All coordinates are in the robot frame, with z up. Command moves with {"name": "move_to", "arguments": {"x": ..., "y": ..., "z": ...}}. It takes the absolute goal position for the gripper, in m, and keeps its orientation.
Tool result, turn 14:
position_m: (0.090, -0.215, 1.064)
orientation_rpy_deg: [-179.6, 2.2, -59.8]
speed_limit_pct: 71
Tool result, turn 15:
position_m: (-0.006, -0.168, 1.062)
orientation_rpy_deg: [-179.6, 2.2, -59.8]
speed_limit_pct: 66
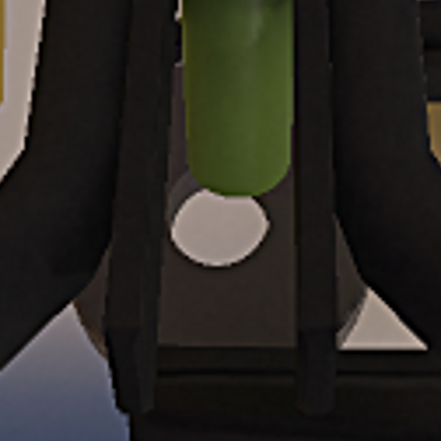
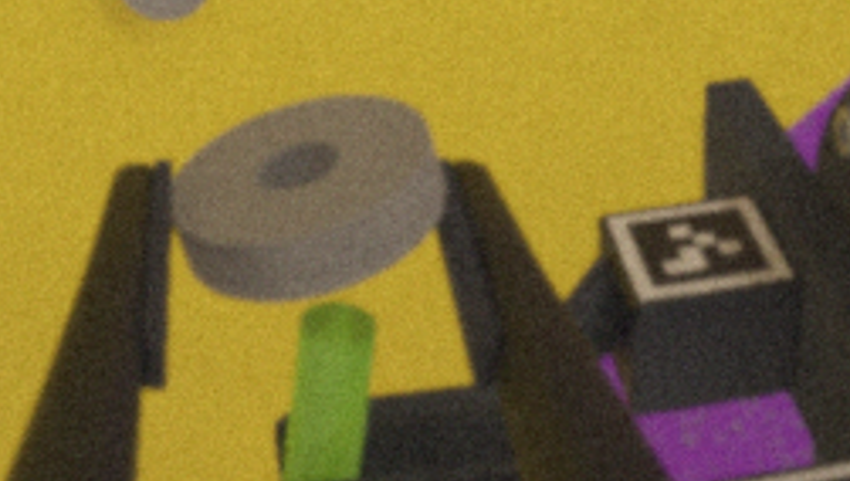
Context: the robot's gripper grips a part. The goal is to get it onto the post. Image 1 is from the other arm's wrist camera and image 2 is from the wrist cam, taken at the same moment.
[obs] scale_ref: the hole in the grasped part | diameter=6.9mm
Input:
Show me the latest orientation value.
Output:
[-179.6, 2.2, -59.8]
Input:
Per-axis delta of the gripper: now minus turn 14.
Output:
(-0.096, 0.047, -0.002)
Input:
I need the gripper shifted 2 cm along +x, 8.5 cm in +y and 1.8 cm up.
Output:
{"name": "move_to", "arguments": {"x": 0.014, "y": -0.083, "z": 1.080}}
